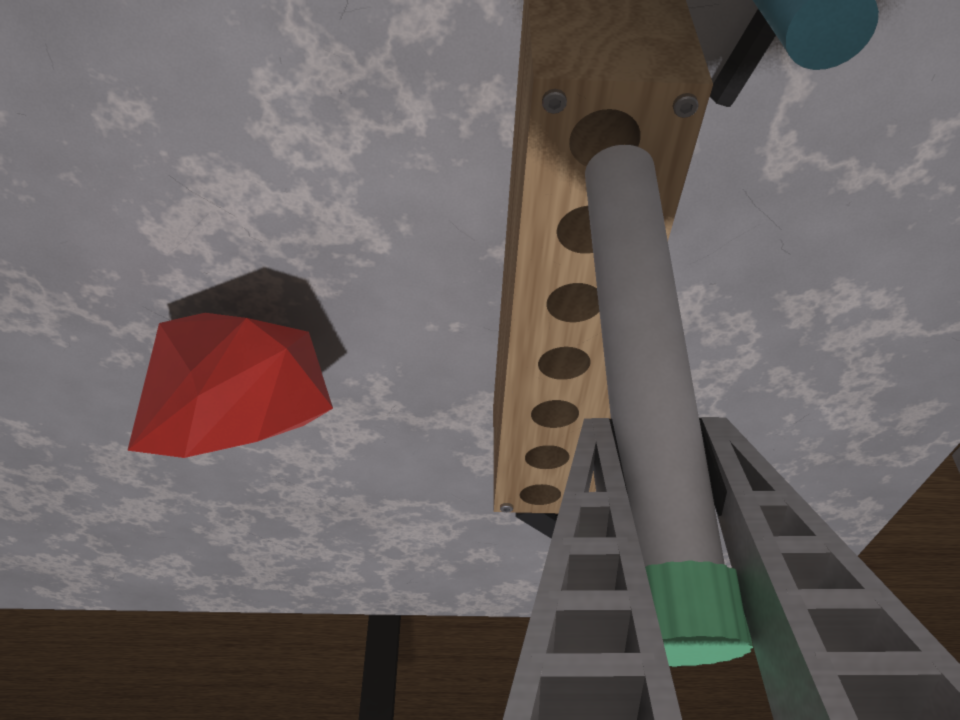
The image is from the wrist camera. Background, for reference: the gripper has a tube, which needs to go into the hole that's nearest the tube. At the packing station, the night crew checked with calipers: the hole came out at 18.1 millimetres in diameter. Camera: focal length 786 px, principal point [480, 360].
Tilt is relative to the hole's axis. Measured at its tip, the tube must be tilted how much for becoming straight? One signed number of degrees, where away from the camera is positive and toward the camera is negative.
+6°
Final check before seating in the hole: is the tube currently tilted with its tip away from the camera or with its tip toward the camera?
It is tilted with its tip 6° toward the camera.
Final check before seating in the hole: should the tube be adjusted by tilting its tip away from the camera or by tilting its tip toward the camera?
It should be adjusted by tilting its tip 6° away from the camera.
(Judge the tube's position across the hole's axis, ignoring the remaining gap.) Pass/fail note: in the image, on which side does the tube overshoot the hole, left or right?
Right
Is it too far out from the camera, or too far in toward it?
Too far out from the camera, 3.3 mm.
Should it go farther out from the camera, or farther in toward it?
Farther in toward the camera, 3.3 mm.
